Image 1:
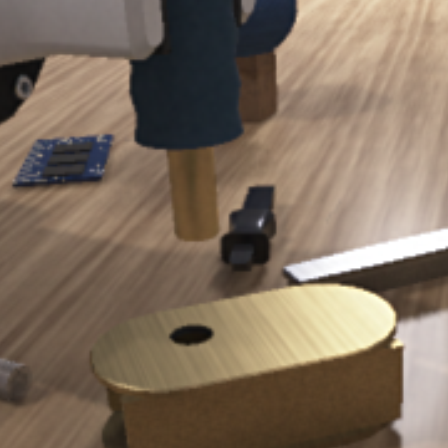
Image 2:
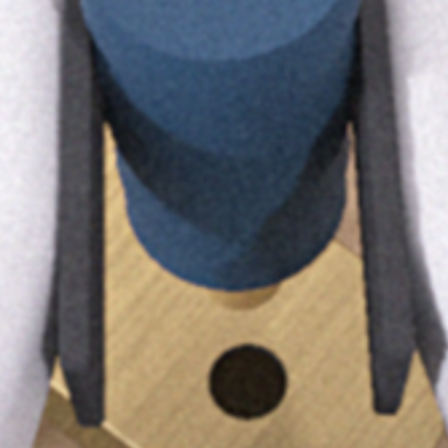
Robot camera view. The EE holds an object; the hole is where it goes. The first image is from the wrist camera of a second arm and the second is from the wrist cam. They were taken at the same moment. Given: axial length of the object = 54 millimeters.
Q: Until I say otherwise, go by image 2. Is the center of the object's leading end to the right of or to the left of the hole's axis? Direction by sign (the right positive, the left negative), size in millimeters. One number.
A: -0.2
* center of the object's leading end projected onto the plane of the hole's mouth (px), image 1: (207, 338)
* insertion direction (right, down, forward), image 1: [0.07, 0.88, 0.48]
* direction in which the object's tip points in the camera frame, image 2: [0.00, 0.44, 0.90]
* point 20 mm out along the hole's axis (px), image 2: (245, 311)
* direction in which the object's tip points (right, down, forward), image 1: [0.07, 0.88, 0.47]
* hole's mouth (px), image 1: (191, 334)
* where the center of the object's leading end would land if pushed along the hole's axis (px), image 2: (244, 350)
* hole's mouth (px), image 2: (247, 381)
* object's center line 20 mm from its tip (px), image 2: (235, 178)
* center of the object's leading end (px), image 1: (197, 233)
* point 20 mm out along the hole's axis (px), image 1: (181, 237)
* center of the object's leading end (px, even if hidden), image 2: (241, 271)
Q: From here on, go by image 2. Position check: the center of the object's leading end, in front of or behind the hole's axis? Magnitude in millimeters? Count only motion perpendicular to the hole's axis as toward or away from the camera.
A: 3.5 mm behind
